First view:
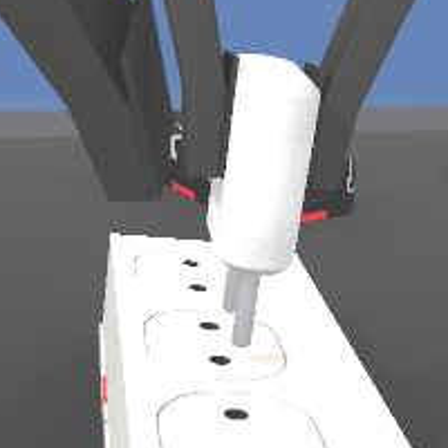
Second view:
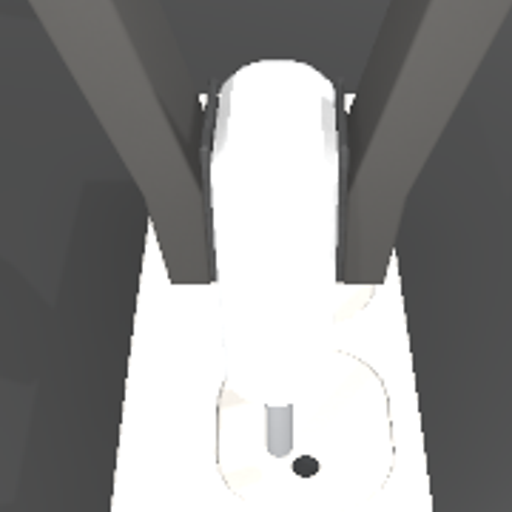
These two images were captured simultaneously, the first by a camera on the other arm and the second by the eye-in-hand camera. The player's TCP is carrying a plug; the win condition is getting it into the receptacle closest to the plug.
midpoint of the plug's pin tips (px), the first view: (235, 326)
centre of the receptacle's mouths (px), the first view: (214, 342)
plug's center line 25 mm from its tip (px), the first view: (250, 222)
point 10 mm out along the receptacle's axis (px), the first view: (219, 301)
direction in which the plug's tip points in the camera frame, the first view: [-0.18, 0.92, 0.34]
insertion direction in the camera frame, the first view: [-0.17, 0.93, 0.33]
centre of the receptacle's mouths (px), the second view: (304, 424)
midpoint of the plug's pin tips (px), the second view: (280, 407)
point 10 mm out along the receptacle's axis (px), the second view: (305, 386)
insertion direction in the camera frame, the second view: [-0.01, 0.68, 0.73]
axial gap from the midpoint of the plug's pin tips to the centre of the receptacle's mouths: 4 mm
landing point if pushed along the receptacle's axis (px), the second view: (280, 423)
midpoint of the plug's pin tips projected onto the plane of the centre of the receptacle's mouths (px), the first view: (233, 343)
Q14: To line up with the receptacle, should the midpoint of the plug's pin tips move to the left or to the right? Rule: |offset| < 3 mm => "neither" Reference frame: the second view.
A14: right
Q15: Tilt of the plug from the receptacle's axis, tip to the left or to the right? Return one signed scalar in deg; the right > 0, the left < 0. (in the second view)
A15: 0
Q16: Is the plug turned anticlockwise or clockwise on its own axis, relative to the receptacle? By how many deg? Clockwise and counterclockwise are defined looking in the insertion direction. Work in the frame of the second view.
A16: 1° clockwise
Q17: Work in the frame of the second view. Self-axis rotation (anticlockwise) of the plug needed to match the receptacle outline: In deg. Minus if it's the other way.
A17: 1
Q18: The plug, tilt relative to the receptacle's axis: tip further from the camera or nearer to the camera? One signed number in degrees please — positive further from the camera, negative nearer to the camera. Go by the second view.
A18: -1
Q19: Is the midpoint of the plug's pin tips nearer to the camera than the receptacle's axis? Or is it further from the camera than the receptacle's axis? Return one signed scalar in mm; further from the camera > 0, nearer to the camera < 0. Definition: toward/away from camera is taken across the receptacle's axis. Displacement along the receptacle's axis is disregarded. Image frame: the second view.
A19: 0
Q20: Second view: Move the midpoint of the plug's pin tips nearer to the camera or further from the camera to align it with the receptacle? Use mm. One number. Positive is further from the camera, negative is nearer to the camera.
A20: 0
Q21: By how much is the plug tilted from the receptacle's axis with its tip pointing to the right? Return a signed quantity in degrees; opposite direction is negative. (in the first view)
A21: -1
